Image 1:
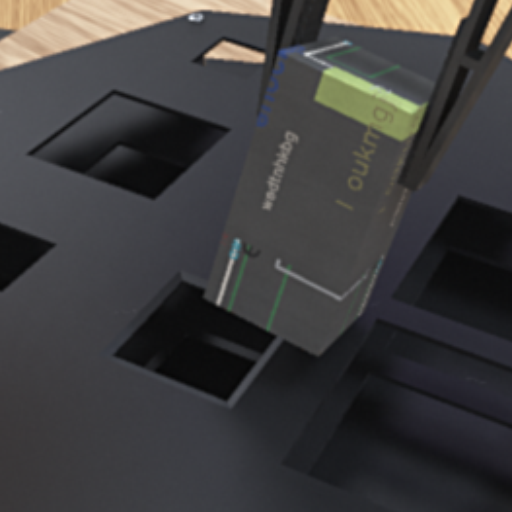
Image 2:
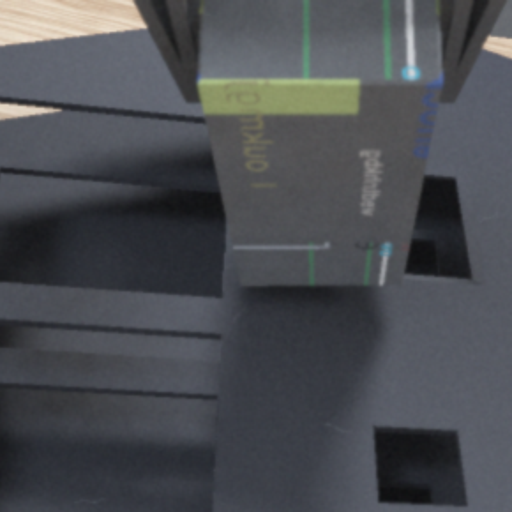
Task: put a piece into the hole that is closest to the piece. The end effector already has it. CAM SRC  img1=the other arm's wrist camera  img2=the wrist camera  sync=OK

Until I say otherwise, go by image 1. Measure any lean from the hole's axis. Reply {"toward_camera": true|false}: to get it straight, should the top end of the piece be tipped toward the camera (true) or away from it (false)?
{"toward_camera": true}
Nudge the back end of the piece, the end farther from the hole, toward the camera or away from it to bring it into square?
Toward the camera
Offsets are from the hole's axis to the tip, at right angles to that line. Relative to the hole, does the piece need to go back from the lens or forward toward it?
Forward toward the lens, 0.9 mm.
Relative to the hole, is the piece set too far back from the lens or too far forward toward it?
Too far back from the lens, 0.9 mm.
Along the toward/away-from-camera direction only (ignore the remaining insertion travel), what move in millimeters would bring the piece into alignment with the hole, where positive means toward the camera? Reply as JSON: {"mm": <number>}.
{"mm": 0.9}
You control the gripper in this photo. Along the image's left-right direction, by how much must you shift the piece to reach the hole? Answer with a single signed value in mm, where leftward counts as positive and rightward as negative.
+18.3 mm
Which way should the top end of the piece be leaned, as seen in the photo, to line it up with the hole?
Left
